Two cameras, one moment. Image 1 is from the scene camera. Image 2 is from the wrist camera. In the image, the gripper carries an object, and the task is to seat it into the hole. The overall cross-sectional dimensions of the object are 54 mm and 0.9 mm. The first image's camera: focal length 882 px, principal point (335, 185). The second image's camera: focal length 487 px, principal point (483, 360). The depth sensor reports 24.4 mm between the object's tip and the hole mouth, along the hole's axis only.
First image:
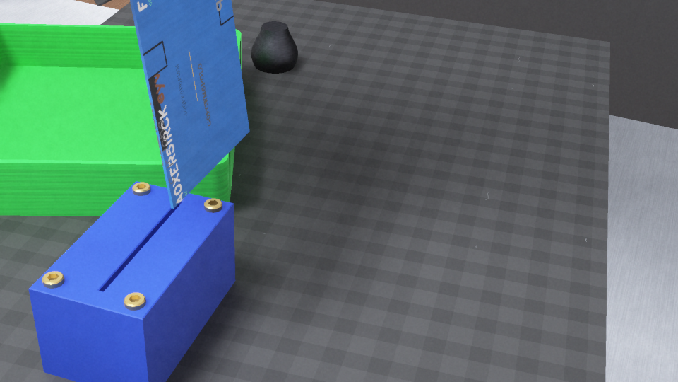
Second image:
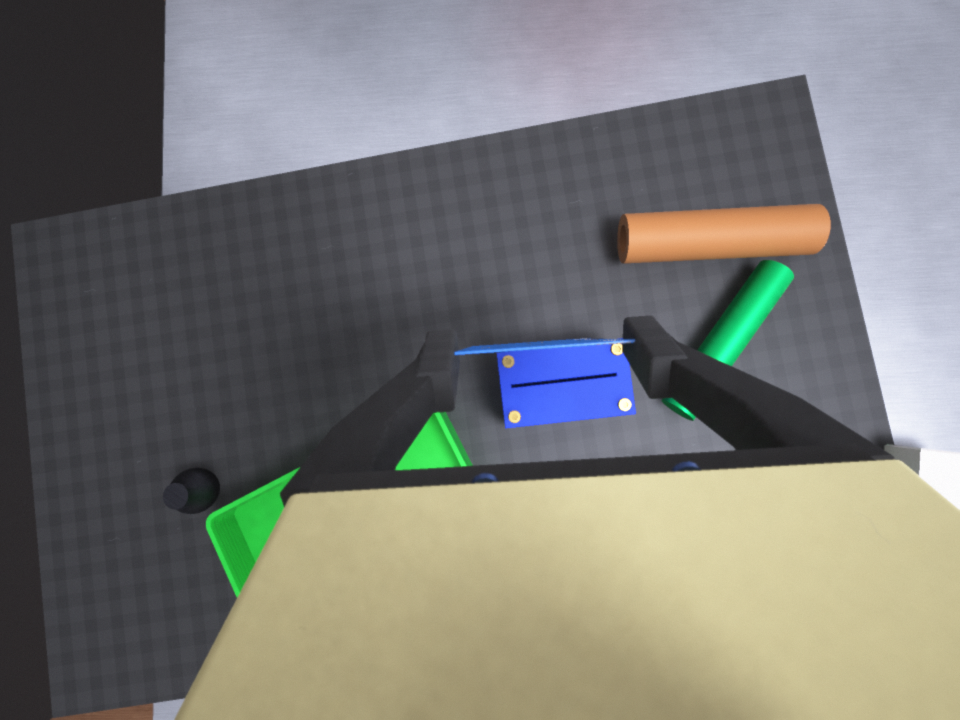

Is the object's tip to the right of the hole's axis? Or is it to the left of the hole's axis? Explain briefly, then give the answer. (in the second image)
Tip at (529, 343), hole at (563, 380)
Gap along the axis ≈ 24.4 mm
Pushed straight in, it lands at (527, 348)
Its miss has a component of 36.2 px left
Scale that way ≈ 1.92 px/mm
Offset = 36.2 / 1.92 = 18.9 mm
Answer: Left

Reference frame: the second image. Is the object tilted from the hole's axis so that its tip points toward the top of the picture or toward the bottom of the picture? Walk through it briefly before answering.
Tip at (529, 343)
50 mm back along its center line: (536, 345)
If it were straight, that would be at (535, 327)
The difference has a component of 17.2 px toward the bottom of the picture
At about 2.66 px/mm, that's 17.2 / 2.66 = 6.5 mm
Its rear end leans asin(6.5 / 50) = 7° that way, so its tip points toward the top of the picture
Answer: Up

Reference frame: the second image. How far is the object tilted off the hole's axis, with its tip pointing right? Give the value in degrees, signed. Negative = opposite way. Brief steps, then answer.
Tip at (529, 343)
50 mm back along its center line: (536, 345)
If it were straight, that would be at (535, 327)
The difference has a component of 1.0 px right
At about 2.69 px/mm, that's 1.0 / 2.69 = 0.4 mm
Its rear end leans asin(0.4 / 50) = 0° that way
Answer: 0

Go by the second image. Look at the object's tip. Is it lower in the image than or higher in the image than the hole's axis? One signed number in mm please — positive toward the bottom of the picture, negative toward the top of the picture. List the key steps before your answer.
Tip at (529, 343), hole at (563, 380)
Gap along the axis ≈ 24.4 mm
Pushed straight in, it lands at (527, 348)
Its miss has a component of 31.9 px toward the top of the picture
Scale that way ≈ 1.91 px/mm
Offset = 31.9 / 1.91 = 16.7 mm
Answer: -16.7

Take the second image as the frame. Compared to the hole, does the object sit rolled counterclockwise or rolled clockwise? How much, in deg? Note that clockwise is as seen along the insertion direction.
3 deg clockwise

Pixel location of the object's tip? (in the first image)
(213, 167)

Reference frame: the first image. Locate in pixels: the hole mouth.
(143, 242)

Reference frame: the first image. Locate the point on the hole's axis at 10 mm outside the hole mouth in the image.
(141, 217)

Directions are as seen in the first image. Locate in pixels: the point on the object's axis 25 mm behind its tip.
(201, 99)

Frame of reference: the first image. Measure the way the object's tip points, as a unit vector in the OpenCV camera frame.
[0.08, 0.86, 0.50]

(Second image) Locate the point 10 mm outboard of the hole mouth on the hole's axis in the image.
(566, 379)

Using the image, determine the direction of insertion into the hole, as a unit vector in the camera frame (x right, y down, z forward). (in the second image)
[0.05, 0.08, 1.00]

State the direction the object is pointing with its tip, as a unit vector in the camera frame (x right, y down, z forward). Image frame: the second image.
[0.04, -0.05, 1.00]

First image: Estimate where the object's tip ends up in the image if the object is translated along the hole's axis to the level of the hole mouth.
(215, 227)

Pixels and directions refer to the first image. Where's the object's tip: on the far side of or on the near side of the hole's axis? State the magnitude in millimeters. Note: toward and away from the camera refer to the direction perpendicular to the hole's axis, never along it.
5.8 mm to the far side

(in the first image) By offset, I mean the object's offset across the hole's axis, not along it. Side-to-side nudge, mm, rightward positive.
-24.5 mm

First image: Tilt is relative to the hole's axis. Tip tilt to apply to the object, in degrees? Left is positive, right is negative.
+6°

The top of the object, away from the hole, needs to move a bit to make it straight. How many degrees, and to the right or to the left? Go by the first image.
6° to the right
